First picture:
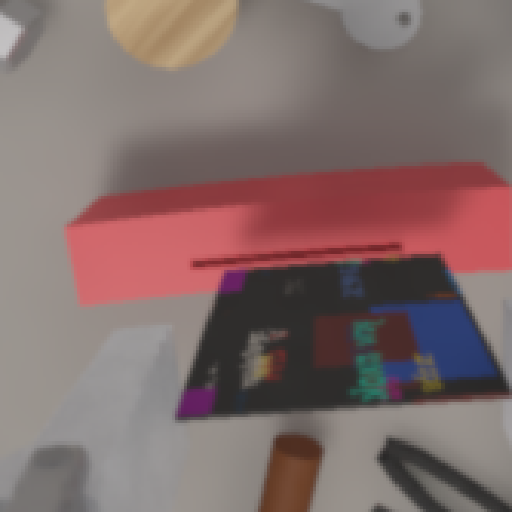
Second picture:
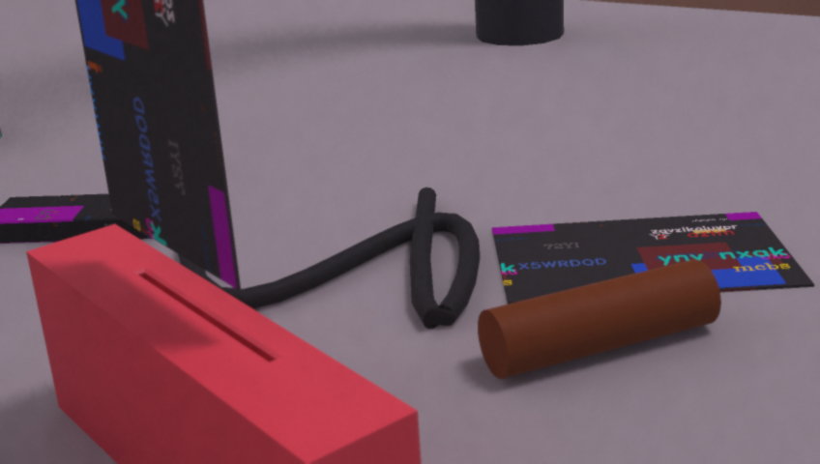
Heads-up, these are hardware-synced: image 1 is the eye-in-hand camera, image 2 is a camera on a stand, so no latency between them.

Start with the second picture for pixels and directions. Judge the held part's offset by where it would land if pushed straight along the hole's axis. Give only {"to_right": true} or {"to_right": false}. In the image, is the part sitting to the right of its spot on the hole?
{"to_right": false}
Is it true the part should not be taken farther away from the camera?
Yes
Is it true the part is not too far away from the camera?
No
